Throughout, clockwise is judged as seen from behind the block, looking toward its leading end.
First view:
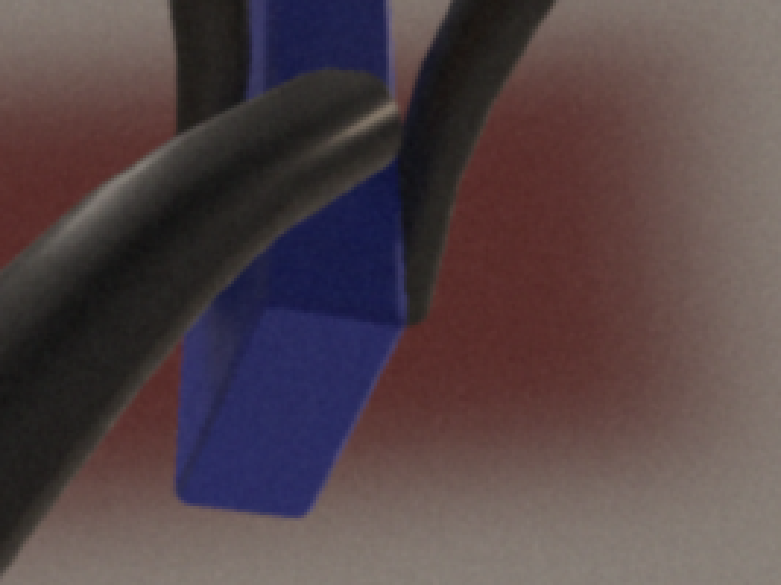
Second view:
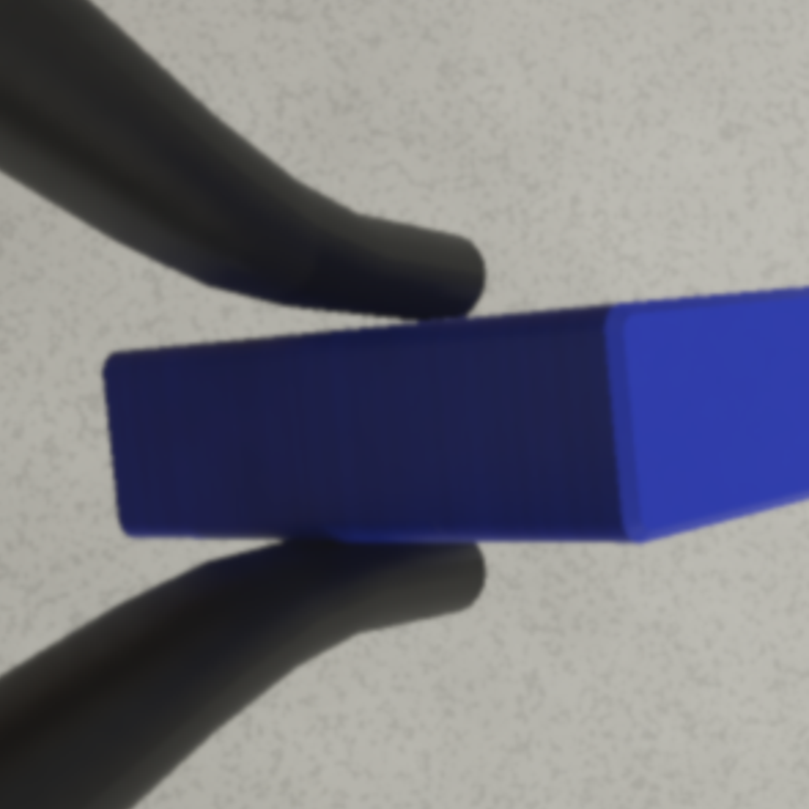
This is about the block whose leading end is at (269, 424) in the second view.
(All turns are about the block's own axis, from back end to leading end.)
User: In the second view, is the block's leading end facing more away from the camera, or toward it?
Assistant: away
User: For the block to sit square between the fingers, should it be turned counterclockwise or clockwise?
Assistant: clockwise
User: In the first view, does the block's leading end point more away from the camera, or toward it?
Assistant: toward
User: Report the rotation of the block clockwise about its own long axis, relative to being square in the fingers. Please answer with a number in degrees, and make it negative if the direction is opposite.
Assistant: -6
